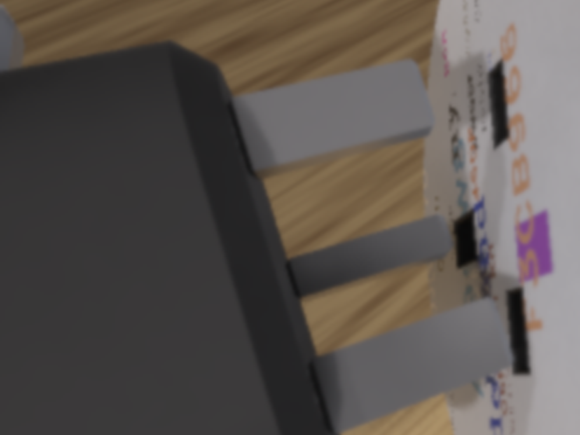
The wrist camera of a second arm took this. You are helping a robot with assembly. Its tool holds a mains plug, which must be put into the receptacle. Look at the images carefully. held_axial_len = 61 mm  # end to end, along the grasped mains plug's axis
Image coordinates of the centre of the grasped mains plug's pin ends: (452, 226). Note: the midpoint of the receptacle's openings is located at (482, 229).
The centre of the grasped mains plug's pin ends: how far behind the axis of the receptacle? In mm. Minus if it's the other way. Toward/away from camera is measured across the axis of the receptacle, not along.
-3.8
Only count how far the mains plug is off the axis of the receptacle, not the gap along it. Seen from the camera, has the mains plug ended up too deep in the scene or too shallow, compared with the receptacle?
Too shallow
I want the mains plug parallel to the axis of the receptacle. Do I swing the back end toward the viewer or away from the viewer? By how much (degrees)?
Toward, 6 degrees
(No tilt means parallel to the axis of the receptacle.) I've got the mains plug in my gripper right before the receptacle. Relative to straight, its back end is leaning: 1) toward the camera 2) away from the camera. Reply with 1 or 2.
2
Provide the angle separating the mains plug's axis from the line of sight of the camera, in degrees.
83 degrees
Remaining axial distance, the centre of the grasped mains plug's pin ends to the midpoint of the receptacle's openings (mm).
3.8 mm
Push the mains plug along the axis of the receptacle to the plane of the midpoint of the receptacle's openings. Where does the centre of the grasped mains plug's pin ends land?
(491, 223)
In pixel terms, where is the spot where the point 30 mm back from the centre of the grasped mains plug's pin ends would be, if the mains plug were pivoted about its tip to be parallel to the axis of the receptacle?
(70, 250)
